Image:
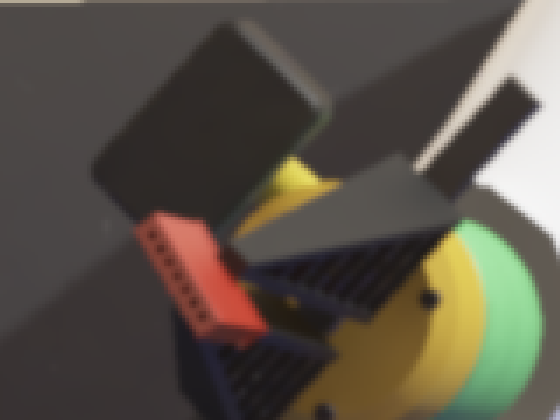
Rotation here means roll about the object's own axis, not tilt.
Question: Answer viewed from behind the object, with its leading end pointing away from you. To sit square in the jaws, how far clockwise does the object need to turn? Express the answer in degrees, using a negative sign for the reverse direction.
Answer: 13
